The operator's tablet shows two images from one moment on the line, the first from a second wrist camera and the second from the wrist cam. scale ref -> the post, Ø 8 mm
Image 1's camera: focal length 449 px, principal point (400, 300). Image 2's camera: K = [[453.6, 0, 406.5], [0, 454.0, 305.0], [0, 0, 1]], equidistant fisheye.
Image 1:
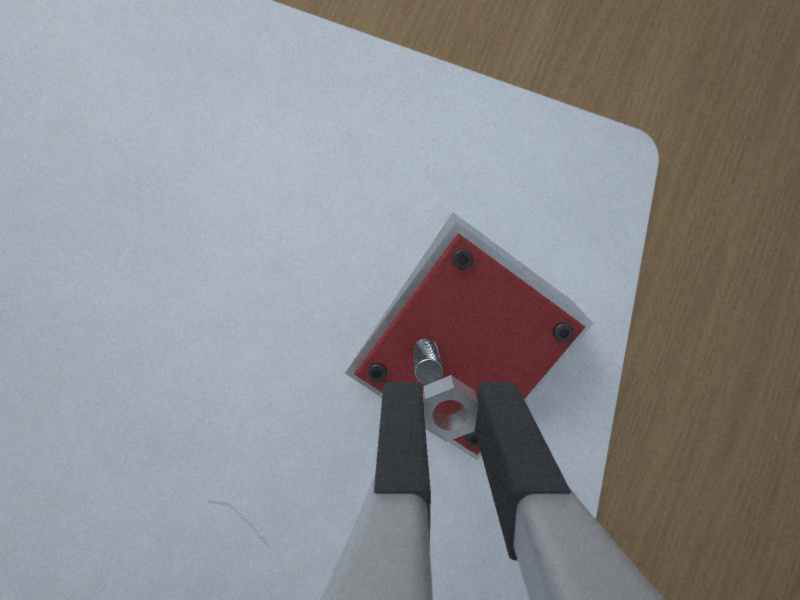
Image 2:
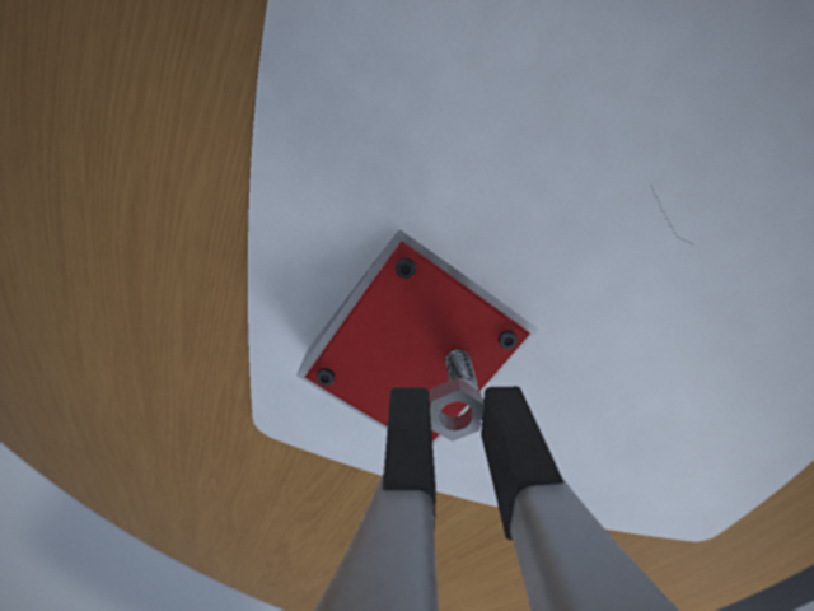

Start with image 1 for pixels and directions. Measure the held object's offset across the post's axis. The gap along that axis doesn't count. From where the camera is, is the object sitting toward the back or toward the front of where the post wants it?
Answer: back

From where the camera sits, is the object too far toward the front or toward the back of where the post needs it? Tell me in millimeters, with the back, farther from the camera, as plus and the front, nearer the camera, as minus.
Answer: +4 mm

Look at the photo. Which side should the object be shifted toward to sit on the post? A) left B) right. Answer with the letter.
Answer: A
